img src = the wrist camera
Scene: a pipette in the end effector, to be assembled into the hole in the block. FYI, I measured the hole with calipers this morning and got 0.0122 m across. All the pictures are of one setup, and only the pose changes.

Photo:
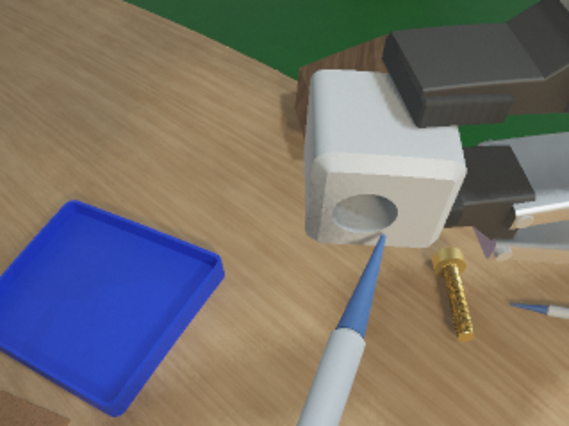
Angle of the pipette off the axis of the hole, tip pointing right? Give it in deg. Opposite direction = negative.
19

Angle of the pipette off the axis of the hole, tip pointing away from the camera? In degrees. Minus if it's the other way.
4

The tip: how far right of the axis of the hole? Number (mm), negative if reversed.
3.1

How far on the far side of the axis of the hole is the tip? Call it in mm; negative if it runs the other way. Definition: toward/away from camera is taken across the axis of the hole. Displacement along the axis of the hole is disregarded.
5.8

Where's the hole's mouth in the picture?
(364, 214)

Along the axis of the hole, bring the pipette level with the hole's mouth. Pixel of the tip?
(383, 230)

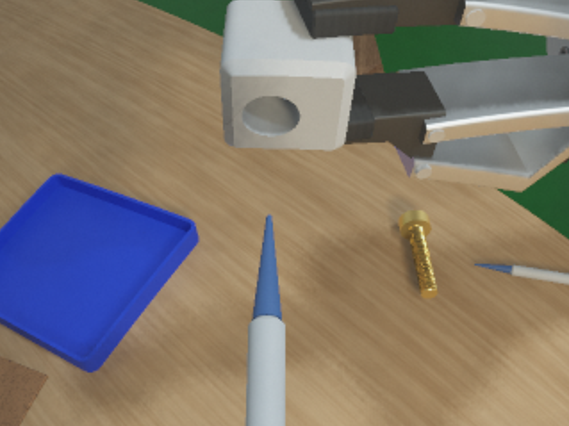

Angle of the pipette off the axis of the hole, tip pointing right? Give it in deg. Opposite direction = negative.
0

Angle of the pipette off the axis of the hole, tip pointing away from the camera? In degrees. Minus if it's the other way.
0

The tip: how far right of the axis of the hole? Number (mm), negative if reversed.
0.1

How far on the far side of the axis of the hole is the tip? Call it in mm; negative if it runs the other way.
2.6

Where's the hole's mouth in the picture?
(270, 116)

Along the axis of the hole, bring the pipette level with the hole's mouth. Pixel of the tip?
(271, 125)

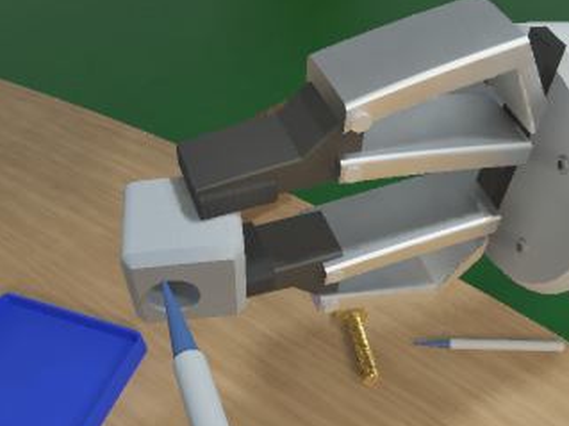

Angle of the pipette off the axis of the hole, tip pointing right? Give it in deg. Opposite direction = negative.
-11

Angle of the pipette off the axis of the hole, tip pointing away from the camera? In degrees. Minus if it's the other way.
12

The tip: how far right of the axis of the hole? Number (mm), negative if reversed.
-2.1

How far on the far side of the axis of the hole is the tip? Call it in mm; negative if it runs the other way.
-9.0

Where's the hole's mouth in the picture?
(173, 296)

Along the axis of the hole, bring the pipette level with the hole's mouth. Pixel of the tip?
(163, 272)

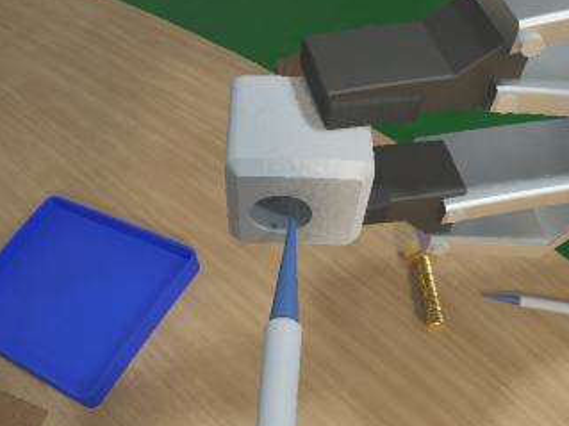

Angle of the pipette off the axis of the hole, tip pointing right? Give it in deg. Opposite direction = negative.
4

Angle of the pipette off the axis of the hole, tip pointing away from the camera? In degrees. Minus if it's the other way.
2

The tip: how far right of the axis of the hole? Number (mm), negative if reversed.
2.3

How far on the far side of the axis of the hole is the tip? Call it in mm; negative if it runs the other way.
0.9

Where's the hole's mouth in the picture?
(280, 214)

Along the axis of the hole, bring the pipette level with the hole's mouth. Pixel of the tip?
(292, 217)
